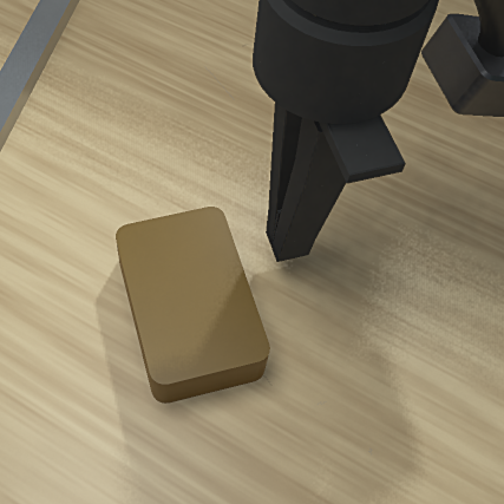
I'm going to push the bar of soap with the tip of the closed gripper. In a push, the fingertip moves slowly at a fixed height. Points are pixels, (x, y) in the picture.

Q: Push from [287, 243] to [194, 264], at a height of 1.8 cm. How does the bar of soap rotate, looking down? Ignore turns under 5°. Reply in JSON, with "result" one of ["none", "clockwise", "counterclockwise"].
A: {"result": "counterclockwise"}
